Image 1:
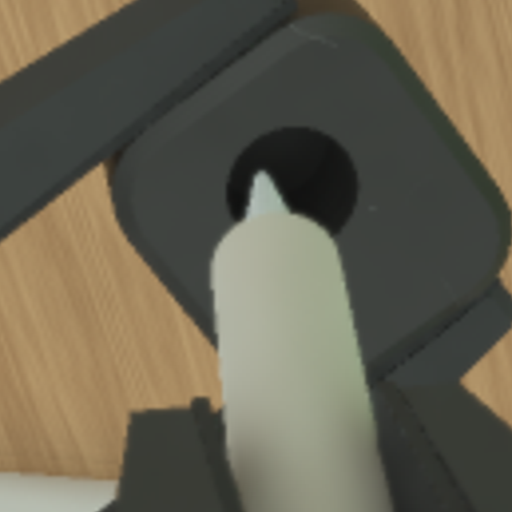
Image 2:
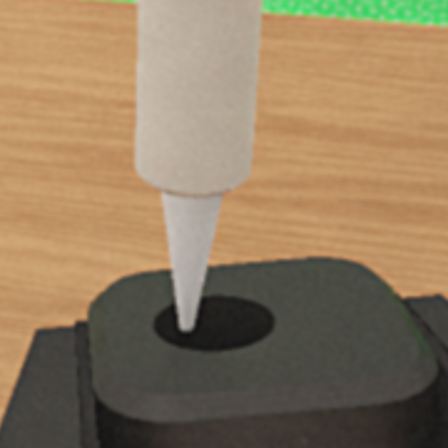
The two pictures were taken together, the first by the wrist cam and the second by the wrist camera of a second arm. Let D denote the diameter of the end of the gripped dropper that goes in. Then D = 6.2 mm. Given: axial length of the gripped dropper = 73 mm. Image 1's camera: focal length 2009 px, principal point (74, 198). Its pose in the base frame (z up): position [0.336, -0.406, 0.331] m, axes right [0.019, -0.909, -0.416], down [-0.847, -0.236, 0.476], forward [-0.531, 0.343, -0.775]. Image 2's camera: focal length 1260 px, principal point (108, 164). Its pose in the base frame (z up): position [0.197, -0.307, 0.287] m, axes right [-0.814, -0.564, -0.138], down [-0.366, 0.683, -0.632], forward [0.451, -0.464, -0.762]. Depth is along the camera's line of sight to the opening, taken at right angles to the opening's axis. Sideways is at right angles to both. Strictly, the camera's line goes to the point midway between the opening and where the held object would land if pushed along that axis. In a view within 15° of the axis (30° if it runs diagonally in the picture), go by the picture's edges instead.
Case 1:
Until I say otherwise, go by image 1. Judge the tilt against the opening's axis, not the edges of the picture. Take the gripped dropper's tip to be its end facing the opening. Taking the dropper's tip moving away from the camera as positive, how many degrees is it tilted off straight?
-5.2°
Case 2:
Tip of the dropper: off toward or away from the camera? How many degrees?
Toward, 5.2°
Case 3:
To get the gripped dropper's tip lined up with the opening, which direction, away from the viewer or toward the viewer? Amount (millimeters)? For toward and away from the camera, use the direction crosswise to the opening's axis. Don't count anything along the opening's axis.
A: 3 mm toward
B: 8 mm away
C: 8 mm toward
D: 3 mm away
D
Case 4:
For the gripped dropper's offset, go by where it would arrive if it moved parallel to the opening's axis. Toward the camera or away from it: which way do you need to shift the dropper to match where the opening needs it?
Away
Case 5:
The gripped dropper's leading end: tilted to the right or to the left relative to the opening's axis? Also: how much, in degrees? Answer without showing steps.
right, 7.1°
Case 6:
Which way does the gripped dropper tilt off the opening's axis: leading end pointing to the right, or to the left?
right
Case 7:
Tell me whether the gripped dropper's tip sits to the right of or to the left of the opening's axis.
left
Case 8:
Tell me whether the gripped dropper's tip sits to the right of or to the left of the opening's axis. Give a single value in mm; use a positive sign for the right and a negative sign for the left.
-2
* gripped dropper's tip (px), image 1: (262, 178)
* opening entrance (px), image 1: (292, 190)
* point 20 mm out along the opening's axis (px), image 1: (330, 264)
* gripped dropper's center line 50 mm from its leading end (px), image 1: (308, 487)
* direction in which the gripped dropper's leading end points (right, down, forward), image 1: [0.02, -0.43, 0.90]
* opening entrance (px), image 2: (213, 322)
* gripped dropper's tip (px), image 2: (186, 326)
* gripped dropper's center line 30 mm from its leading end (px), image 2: (198, 43)
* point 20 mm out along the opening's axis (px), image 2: (205, 132)
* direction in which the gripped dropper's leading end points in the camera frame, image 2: [-0.01, 0.89, 0.46]
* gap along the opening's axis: 1 mm
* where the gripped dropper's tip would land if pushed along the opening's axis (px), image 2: (186, 331)
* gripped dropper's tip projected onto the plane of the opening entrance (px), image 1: (261, 176)
